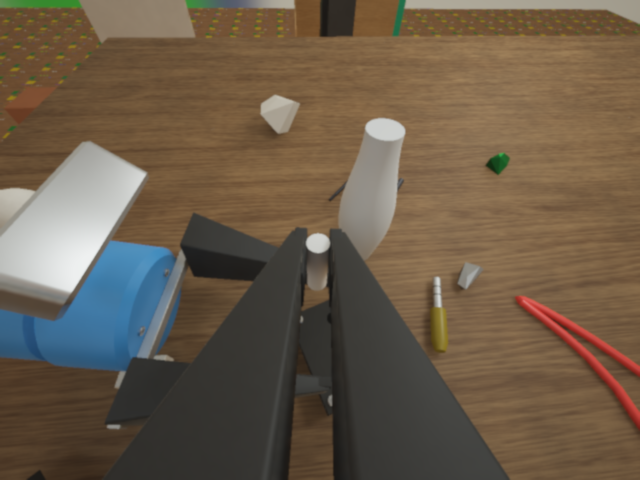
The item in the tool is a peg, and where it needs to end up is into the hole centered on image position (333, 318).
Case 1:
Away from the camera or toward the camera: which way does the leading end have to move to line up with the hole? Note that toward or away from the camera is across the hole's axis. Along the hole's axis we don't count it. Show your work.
Leading end at (316, 282), hole at (333, 318)
Gap along the axis ≈ 74.8 mm
Pushed straight in, it lands at (315, 330)
Its miss has a component of 14.5 px toward the camera
Scale that way ≈ 1.35 px/mm
Offset = 14.5 / 1.35 = 10.7 mm
Answer: Away

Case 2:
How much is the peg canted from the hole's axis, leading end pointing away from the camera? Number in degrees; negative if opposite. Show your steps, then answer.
If it were straight, the peg would be seen about 28° from end-on
It's seen about 28° from end-on
Its top leans 28 - 28 = 0°
Answer: 0

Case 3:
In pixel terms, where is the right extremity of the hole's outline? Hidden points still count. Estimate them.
(340, 319)

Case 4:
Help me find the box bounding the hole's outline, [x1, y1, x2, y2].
[326, 311, 340, 324]

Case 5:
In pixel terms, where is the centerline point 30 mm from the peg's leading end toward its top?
(318, 248)
